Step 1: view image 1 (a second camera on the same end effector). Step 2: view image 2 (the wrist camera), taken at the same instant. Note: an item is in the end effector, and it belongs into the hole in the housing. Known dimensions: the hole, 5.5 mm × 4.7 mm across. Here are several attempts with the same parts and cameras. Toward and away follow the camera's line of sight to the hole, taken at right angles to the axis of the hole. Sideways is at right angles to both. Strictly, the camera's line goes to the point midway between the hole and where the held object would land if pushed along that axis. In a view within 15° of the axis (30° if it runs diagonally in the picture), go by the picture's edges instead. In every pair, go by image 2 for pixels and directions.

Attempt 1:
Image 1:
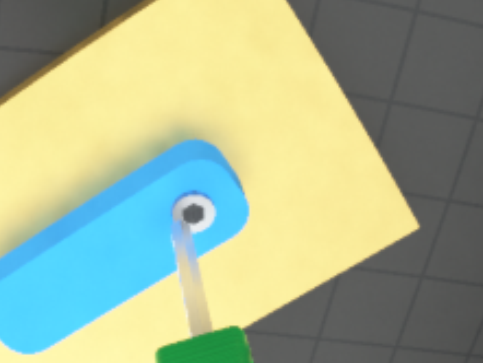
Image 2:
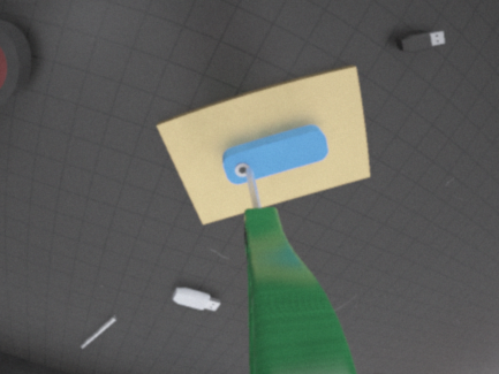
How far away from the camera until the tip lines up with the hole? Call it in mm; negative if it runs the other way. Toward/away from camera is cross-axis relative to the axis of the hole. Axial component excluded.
0.3
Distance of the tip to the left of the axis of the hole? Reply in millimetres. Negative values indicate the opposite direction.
-3.8
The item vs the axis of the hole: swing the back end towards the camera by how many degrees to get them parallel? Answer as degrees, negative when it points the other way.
0
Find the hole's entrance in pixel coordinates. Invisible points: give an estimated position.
[242, 170]
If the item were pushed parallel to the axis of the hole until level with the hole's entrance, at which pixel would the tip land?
[248, 168]

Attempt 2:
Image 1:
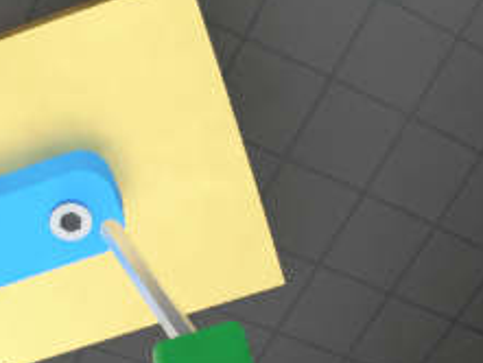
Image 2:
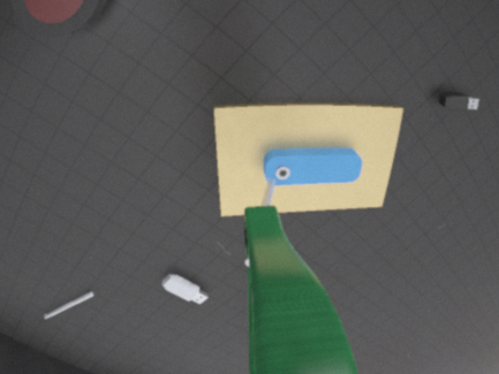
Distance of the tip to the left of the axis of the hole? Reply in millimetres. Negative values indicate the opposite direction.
8.3
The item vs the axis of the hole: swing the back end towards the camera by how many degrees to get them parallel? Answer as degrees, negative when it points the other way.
-11
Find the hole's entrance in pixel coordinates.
[283, 173]
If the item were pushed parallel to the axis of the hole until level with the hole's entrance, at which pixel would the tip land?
[269, 174]
